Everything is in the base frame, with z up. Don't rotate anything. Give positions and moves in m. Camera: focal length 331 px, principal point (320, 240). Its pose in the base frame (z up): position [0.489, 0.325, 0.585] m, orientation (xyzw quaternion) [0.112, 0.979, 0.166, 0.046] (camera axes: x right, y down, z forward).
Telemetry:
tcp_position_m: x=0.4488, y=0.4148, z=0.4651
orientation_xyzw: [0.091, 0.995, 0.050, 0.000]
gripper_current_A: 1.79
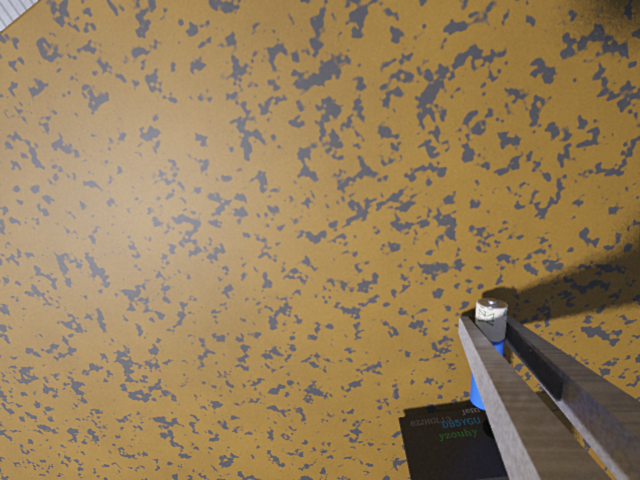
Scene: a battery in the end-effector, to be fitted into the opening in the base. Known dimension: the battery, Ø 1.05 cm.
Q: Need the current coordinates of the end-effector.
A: x=0.4488, y=0.4148, z=0.4651
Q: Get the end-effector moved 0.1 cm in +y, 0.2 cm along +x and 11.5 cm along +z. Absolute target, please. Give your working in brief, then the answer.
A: Now at x=0.4488, y=0.4148, z=0.4651
Move by x=0.0020, y=0.0010, z=0.1150
x: 0.4488 + 0.0020 = 0.4508
y: 0.4148 + 0.0010 = 0.4158
z: 0.4651 + 0.1150 = 0.5801
So: x=0.4508, y=0.4158, z=0.5801
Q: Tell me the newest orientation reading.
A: [0.091, 0.995, 0.050, 0.000]
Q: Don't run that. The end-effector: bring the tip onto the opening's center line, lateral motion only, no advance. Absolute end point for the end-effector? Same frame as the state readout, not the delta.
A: x=0.4461, y=0.4148, z=0.4692
